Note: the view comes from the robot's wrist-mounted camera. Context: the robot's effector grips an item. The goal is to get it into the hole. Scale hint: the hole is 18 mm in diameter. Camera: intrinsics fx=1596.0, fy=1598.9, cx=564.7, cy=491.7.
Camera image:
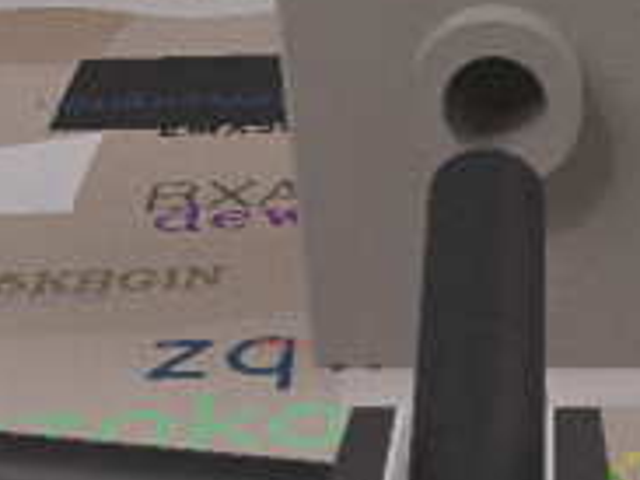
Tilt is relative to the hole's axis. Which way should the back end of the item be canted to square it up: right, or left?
It should be canted left.
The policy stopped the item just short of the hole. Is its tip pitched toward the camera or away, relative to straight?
Its tip is pitched toward the camera.
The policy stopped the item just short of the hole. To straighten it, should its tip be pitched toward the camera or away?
Its tip should be pitched away from the camera.
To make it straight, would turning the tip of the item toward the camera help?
No
